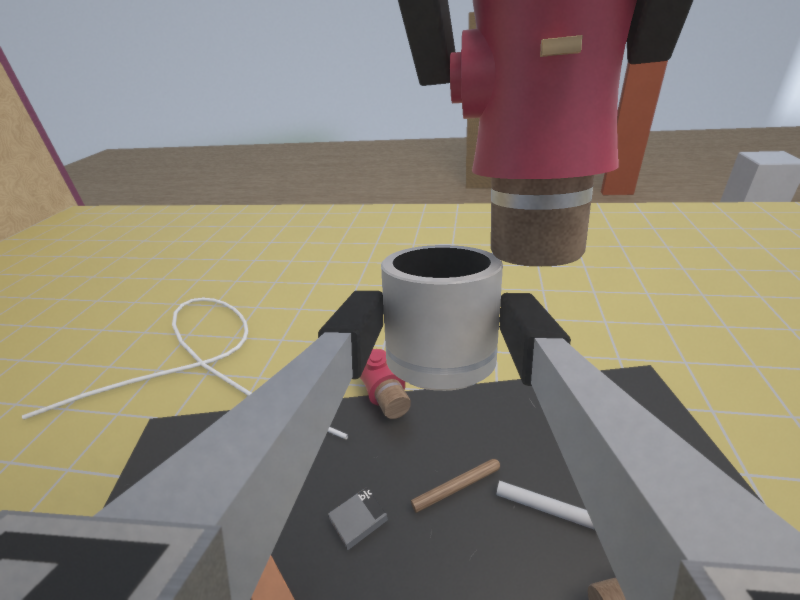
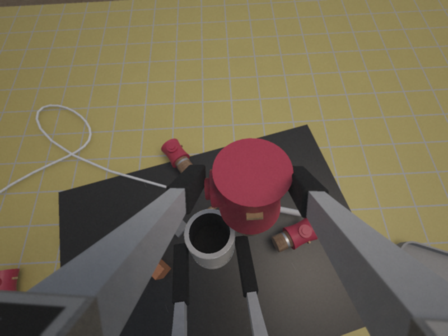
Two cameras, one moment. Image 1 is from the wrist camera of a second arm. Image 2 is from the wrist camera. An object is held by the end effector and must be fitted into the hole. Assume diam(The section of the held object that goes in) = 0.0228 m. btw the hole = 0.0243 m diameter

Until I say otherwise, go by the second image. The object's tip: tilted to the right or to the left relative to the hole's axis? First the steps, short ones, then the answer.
Tip at (248, 217)
50 mm back along its center line: (251, 176)
If it were straight, that would be at (255, 172)
The difference has a component of 3.8 px to the left
At about 2.37 px/mm, that's 3.8 / 2.37 = 1.6 mm
Its rear end leans asin(1.6 / 50) = 2° that way, so its tip points to the right
=> Right

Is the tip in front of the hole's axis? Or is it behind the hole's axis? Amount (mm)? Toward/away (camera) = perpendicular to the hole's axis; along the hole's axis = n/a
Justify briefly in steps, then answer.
The second image: tip at (248, 217), hole at (209, 232)
The first image: tip at (536, 251), hole at (441, 261)
Let g be the gap along the axis, d the offset away from the second image's camera, and s the offset to the right in the second image
s ≈ 23.3 mm
In the second image it looks 2.1 mm out along the axis: 0.33 g + 0.91 d - 0.23 s = 2.1
In the first image it looks 2.2 mm out along the axis: 0.95 g + 0.31 d - 0.03 s = 2.2
Solving: g = 0.4 mm, d = 8.0 mm
=> 8.0 mm behind

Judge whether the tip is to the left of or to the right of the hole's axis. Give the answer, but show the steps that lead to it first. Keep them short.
Tip at (248, 217), hole at (209, 232)
Gap along the axis ≈ 0.6 mm
Pushed straight in, it lands at (248, 218)
Its miss has a component of 39.3 px to the right
Scale that way ≈ 1.68 px/mm
Offset = 39.3 / 1.68 = 23.4 mm
=> Right

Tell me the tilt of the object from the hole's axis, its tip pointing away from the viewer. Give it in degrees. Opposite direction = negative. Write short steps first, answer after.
Tip at (248, 217)
50 mm back along its center line: (251, 176)
If it were straight, that would be at (255, 172)
The difference has a component of 3.1 px toward the viewer
At about 2.01 px/mm, that's 3.1 / 2.01 = 1.5 mm
Its rear end leans asin(1.5 / 50) = 2° that way, so its tip points away from the viewer
=> 2
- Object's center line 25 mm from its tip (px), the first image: (543, 147)
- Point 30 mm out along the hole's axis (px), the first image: (441, 131)
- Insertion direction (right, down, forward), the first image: [0.03, 0.92, 0.39]
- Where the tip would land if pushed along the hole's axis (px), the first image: (536, 254)

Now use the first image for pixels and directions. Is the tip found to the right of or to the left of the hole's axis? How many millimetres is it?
23.3 mm right

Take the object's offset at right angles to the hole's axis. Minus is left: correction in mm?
-23.3 mm

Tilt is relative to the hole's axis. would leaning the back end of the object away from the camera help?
yes

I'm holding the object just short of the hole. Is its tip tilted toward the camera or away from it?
Away from the camera.
